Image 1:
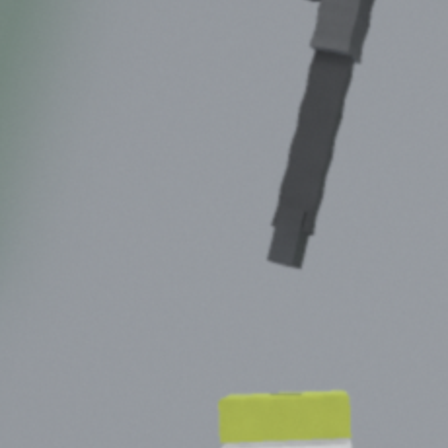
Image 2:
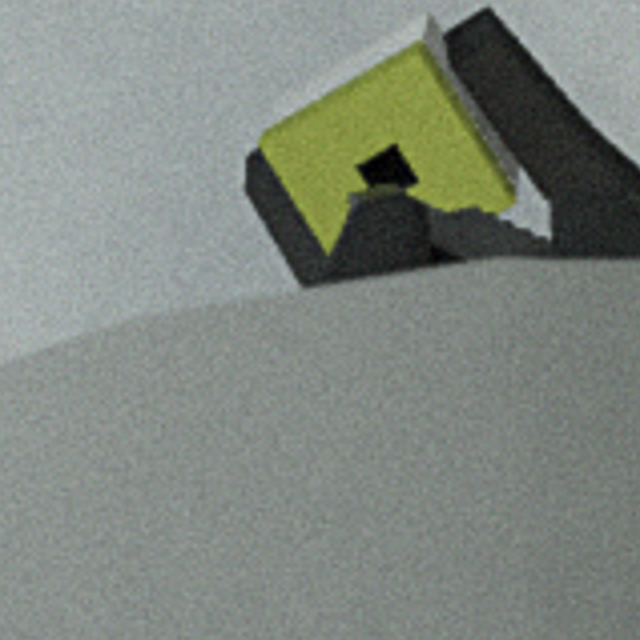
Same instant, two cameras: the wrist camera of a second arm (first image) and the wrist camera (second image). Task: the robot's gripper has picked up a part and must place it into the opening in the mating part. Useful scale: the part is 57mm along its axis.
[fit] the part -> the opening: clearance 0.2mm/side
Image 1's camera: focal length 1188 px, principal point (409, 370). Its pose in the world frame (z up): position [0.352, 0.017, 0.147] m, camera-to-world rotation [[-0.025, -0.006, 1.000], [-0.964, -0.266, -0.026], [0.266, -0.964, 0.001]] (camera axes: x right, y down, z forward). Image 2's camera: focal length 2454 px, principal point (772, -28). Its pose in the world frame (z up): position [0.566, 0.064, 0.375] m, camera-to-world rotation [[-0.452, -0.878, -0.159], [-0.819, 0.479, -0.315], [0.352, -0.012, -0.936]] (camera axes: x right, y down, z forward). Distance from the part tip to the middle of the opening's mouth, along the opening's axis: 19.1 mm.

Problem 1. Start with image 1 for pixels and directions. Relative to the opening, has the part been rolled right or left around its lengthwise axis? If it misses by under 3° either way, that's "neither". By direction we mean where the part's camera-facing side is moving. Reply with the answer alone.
left
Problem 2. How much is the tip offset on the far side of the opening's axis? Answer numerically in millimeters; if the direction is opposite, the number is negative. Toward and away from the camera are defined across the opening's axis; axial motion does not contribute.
0.9
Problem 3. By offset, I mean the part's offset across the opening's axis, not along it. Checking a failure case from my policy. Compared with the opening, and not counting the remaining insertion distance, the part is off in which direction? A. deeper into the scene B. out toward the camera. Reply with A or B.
A
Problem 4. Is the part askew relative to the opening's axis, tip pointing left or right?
left
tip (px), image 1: (284, 265)
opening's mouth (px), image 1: (285, 394)
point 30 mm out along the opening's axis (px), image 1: (278, 190)
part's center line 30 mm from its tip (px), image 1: (331, 67)
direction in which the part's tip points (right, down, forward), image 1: [-0.24, 0.97, 0.00]
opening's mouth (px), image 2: (387, 174)
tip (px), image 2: (372, 209)
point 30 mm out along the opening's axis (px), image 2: (366, 251)
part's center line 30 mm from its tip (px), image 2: (440, 247)
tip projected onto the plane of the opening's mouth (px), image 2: (386, 164)
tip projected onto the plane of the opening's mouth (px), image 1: (288, 394)
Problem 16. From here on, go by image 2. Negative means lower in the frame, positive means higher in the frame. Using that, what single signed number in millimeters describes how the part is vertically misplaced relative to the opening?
+1.0 mm
